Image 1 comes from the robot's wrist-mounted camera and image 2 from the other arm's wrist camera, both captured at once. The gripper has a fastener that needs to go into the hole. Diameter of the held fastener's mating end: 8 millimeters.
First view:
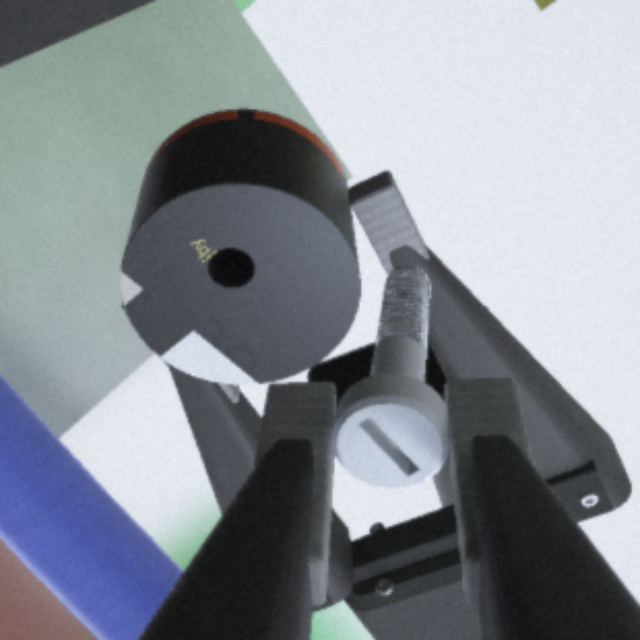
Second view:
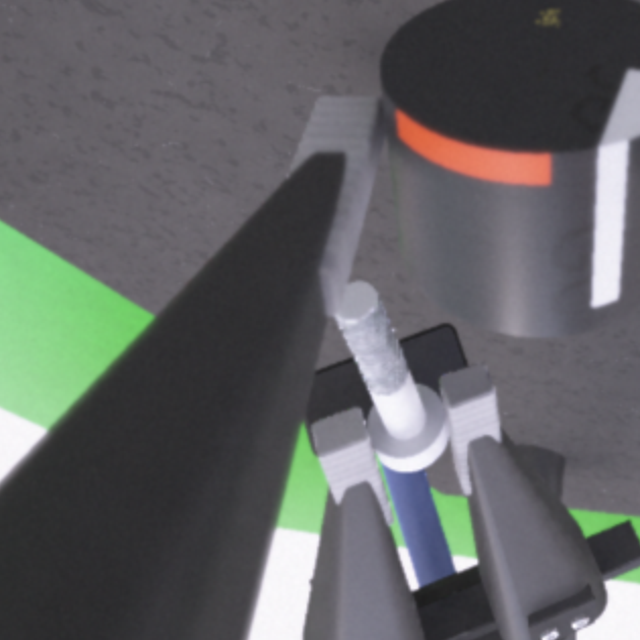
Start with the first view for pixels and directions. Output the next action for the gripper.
Tilt the fastener's rear end 9° right and 6° farther from the camera, pivoting on its tip. Shift the fastener 31 mm left and 2 mm farther from the camera. Then slide it straight in.
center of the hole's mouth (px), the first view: [231, 268]
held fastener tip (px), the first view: [407, 284]
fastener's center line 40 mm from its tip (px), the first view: [392, 421]
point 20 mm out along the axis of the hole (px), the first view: [226, 333]
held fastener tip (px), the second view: [355, 300]
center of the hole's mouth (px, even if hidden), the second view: [533, 205]
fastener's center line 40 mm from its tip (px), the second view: [406, 420]
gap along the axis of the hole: 11 mm
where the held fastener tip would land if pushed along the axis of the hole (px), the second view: [347, 248]
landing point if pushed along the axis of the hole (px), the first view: [400, 250]

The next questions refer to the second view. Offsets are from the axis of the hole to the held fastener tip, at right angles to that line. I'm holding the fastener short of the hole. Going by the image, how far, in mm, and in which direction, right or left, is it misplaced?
30 mm, left

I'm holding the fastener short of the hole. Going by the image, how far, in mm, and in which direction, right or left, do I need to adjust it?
30 mm, right

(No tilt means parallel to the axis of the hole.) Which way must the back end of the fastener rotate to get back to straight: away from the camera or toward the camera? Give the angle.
Toward the camera, 8°

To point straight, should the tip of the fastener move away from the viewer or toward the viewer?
away
